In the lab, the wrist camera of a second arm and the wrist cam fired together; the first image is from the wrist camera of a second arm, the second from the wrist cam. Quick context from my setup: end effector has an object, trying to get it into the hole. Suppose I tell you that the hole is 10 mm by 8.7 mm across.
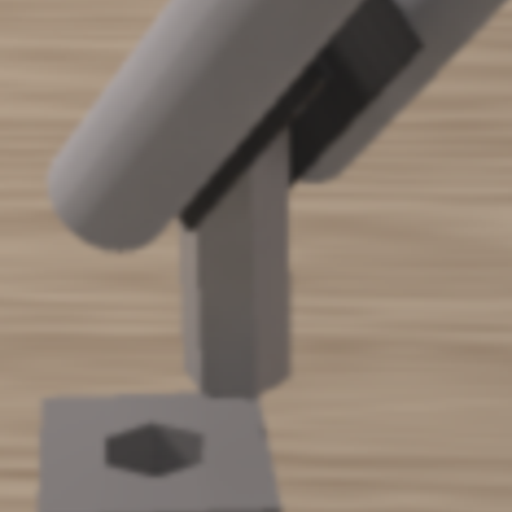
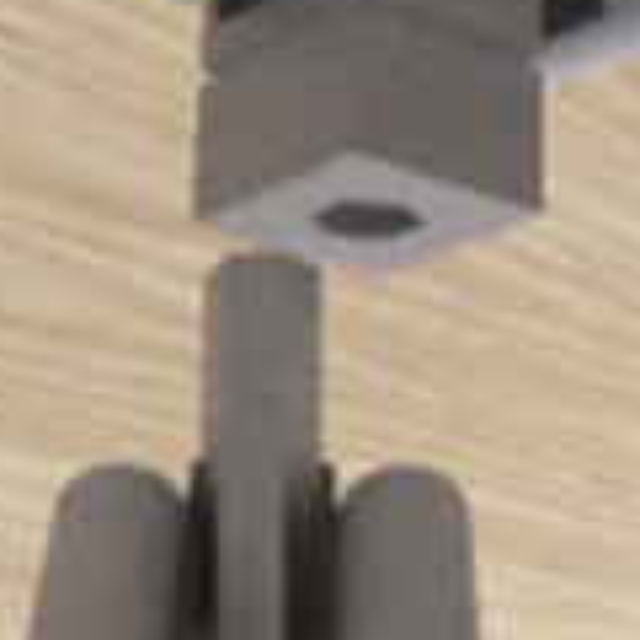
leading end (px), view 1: (237, 379)
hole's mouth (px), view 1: (154, 449)
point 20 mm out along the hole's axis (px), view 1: (151, 236)
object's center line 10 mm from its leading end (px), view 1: (234, 275)
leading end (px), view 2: (262, 266)
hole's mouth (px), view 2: (366, 220)
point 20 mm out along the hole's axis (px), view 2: (361, 464)
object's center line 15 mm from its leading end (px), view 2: (260, 452)
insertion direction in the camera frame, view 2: [0.01, -0.91, 0.42]
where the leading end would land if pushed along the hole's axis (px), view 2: (264, 210)
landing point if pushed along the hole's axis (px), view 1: (237, 426)

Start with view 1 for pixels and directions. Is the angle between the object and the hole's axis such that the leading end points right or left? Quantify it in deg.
1 degree right

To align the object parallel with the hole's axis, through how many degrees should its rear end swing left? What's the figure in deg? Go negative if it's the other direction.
-1

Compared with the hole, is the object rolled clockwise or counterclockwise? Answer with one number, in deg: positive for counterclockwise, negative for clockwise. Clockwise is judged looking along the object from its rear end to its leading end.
15

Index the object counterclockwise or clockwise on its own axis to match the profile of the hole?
clockwise

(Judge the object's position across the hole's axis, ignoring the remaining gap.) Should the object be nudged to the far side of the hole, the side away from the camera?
No

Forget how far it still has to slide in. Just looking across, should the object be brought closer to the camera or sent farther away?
closer
